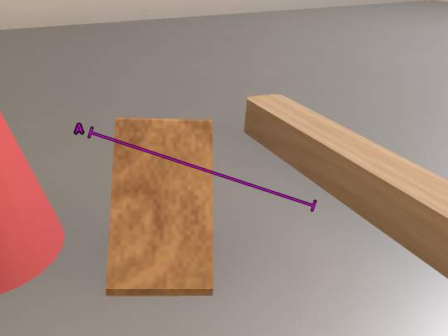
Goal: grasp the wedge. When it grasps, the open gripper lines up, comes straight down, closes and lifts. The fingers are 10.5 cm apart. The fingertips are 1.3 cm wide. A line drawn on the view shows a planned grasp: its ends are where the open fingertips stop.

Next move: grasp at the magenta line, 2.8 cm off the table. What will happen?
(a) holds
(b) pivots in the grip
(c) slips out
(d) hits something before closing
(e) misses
c
